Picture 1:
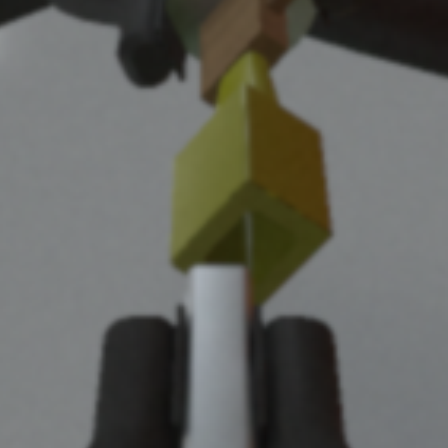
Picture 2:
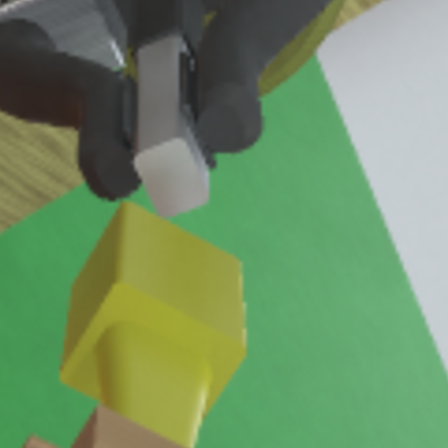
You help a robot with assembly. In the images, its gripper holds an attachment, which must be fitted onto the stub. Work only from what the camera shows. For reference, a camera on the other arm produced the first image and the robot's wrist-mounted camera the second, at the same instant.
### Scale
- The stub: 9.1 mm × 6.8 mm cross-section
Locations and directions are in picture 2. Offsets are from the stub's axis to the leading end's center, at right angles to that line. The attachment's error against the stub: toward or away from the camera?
Away
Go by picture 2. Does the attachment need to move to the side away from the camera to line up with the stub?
No
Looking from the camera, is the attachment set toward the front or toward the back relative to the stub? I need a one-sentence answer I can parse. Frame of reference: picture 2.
It is set toward the back.
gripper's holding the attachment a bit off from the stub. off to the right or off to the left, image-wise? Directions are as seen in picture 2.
to the left
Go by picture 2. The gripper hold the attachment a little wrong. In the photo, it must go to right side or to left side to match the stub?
Right side
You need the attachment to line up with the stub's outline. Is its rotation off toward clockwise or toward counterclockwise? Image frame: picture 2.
It's off toward counterclockwise.
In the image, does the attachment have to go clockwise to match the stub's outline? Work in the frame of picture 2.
Yes.
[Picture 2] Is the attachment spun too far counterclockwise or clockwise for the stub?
Counterclockwise
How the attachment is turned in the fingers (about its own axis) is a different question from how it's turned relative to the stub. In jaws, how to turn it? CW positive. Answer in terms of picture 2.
-30°
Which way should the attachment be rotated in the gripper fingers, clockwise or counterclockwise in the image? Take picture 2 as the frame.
Counterclockwise
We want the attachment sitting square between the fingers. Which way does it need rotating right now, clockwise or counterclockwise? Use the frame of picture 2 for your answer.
It needs rotating counterclockwise, by 30°.
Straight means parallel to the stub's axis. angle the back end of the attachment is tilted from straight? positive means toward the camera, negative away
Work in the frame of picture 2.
+3°
